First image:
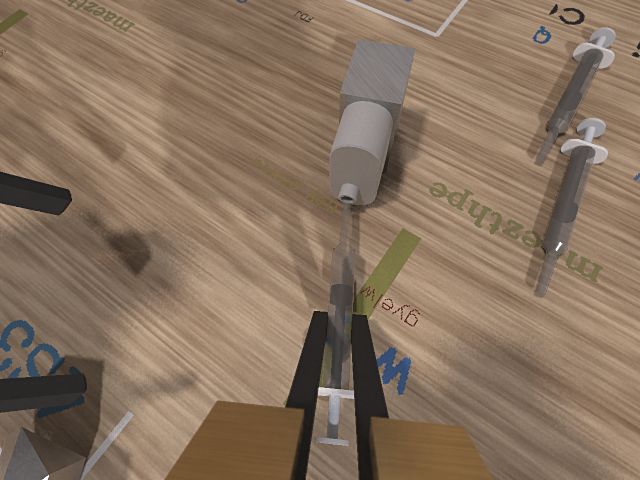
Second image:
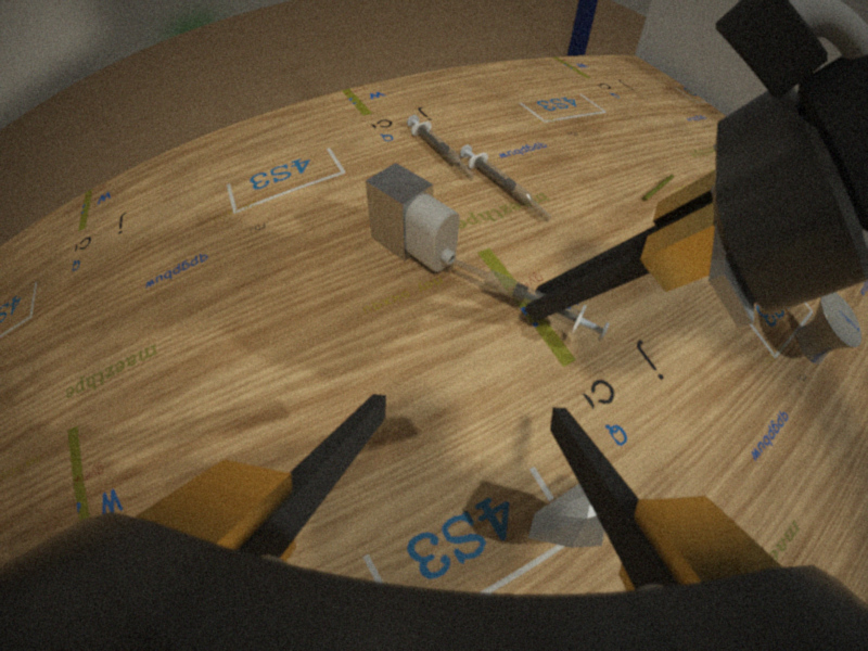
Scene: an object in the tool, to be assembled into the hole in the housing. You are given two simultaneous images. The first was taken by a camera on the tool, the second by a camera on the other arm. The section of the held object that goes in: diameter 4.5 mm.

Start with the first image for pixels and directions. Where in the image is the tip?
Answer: (347, 203)
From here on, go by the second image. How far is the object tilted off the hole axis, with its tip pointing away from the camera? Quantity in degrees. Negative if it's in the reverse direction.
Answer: -4.2
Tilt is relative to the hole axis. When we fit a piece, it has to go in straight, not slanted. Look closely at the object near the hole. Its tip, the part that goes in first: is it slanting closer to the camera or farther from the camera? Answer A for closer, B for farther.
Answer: A
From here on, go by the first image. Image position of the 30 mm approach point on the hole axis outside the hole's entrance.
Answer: (328, 262)
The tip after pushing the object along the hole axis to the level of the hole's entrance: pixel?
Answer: (347, 201)
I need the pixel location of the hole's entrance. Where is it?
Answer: (347, 199)
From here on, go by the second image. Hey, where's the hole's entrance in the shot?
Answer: (452, 259)
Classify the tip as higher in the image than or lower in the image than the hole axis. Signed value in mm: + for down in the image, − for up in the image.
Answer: 0.3
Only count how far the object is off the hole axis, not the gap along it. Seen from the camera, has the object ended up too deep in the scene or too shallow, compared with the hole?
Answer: Too deep
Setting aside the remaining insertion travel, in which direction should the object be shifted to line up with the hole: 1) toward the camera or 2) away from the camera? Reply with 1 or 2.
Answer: 1
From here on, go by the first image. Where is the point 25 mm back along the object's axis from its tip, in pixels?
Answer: (343, 256)
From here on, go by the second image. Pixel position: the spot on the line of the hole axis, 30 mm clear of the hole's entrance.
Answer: (493, 288)
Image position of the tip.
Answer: (454, 261)
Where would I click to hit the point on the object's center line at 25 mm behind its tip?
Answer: (493, 279)
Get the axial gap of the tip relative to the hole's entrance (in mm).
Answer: 1.3
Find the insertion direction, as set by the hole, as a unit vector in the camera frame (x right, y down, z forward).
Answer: [-0.74, -0.59, 0.34]
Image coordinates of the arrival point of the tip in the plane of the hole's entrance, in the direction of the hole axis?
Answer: (452, 260)
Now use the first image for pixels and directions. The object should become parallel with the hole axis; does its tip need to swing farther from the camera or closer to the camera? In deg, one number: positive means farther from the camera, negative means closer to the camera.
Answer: -3.8
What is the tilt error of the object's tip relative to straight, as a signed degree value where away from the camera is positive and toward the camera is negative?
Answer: +3.8°
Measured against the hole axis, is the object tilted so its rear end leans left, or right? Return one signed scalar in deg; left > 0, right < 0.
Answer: -10.6
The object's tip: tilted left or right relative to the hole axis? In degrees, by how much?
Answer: 10.6° left
